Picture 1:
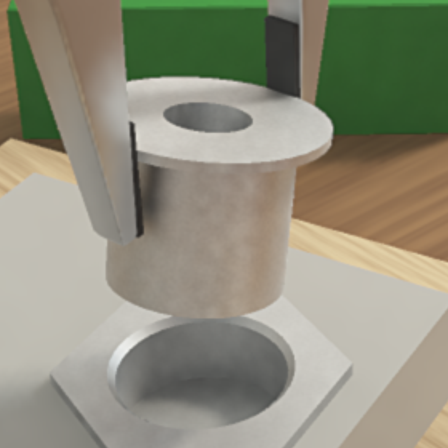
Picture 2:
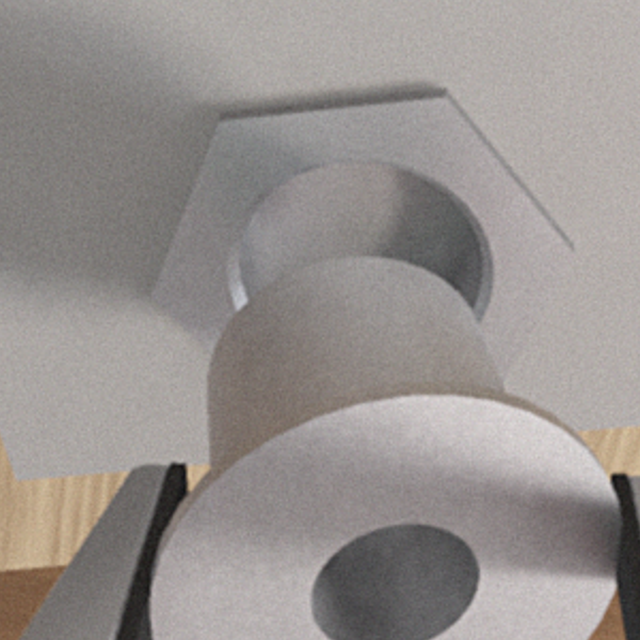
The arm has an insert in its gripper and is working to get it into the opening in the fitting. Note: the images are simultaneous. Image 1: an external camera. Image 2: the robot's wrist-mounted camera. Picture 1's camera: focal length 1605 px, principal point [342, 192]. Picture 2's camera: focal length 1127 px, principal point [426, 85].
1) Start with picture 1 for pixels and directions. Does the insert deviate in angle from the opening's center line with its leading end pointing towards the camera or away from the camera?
towards

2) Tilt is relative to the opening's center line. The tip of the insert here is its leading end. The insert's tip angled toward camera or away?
toward

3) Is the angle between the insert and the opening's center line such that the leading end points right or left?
left
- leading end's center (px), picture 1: [195, 278]
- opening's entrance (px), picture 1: [201, 367]
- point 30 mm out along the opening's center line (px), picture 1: [193, 241]
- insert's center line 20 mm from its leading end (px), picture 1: [203, 181]
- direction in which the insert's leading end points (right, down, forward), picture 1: [-0.11, 0.92, 0.37]
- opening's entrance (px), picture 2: [360, 276]
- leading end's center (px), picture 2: [348, 376]
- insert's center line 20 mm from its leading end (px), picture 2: [375, 495]
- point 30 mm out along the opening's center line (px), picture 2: [343, 424]
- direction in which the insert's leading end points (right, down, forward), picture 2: [-0.20, -0.40, 0.90]
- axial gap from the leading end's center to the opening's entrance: 22 mm
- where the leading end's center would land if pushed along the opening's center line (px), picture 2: [360, 275]
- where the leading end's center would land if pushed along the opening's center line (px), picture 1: [201, 367]

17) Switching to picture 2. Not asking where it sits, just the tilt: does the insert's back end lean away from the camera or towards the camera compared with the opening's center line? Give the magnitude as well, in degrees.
towards, 2.1 degrees
